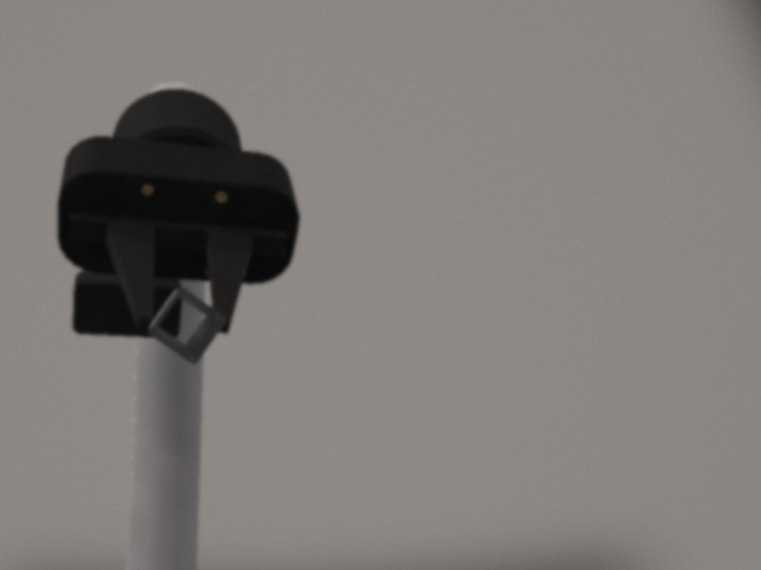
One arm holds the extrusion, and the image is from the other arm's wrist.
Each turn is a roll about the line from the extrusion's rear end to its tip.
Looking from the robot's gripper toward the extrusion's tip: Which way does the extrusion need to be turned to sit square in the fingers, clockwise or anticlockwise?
Clockwise
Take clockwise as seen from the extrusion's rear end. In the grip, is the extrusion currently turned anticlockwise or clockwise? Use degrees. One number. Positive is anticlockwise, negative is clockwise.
31.5
